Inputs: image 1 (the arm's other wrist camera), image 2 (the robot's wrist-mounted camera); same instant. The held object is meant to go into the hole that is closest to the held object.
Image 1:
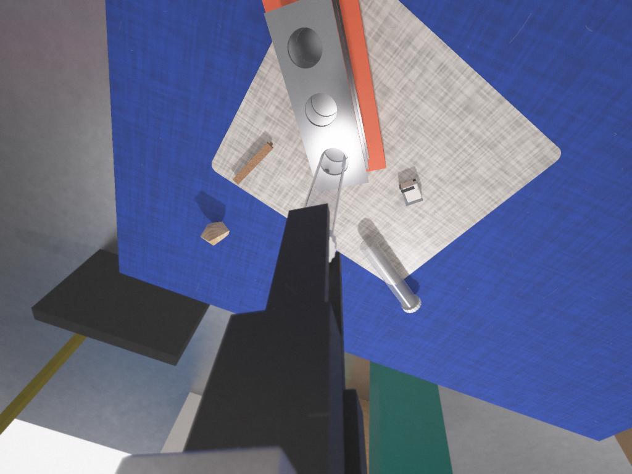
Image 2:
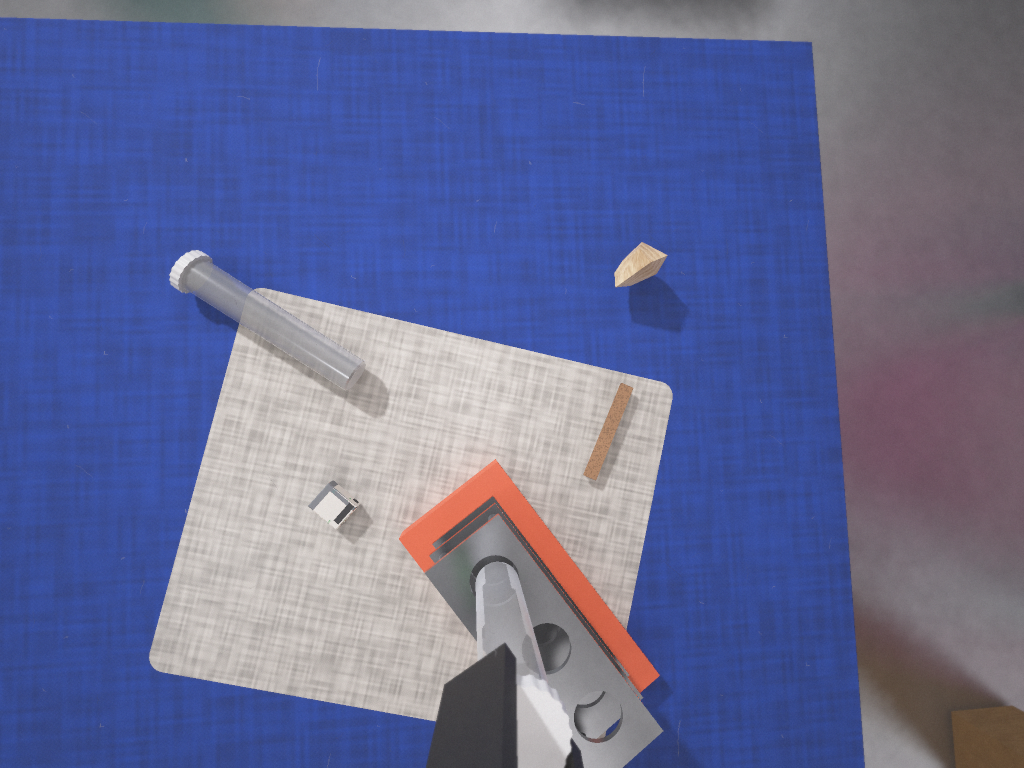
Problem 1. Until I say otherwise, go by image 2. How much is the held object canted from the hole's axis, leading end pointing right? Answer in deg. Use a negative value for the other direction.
0
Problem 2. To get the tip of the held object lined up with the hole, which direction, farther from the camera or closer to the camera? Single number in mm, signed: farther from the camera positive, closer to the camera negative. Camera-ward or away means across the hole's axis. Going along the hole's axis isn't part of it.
-1.3
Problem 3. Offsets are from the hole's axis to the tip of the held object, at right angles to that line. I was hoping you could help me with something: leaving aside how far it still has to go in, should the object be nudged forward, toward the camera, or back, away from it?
forward
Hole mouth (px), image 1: (334, 161)
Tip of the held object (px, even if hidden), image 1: (333, 160)
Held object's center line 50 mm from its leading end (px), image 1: (325, 189)
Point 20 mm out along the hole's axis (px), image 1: (331, 172)
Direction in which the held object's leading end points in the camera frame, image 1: [0.14, -0.57, 0.81]
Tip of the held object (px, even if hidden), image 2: (497, 583)
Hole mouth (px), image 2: (494, 580)
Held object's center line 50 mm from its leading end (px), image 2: (504, 629)
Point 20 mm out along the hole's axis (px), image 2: (497, 596)
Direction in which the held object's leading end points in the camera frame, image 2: [-0.08, 0.07, 0.99]
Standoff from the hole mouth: 0.2 mm
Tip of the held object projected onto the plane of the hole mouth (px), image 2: (497, 583)
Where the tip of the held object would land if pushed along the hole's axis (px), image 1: (333, 159)
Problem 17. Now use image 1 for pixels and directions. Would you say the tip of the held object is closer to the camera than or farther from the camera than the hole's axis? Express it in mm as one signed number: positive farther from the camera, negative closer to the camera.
-1.3
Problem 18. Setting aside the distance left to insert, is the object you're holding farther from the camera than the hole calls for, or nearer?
Nearer
